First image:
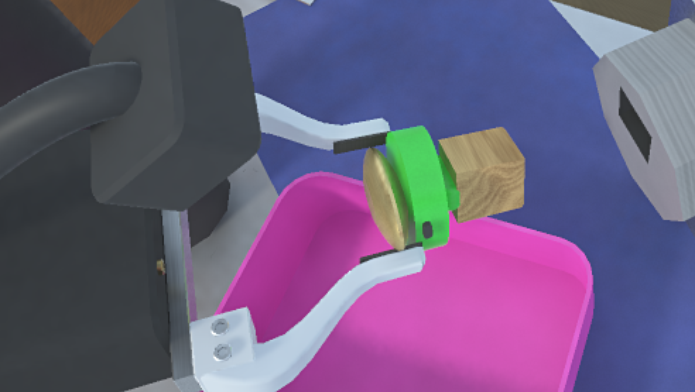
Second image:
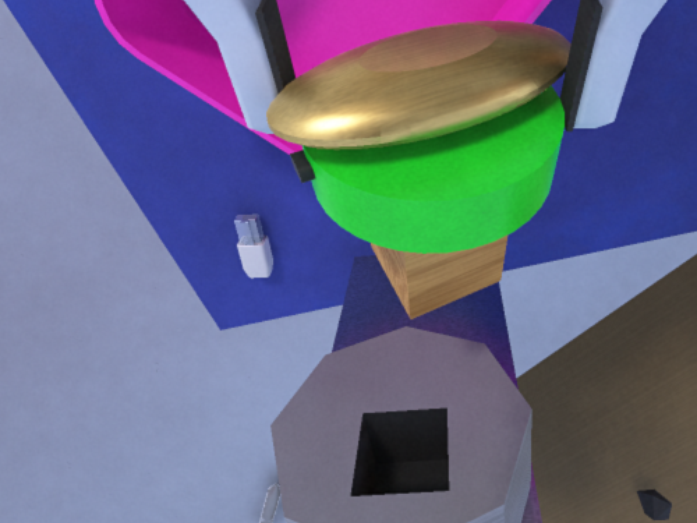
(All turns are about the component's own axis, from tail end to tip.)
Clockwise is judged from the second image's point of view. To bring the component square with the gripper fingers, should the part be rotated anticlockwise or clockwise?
Clockwise
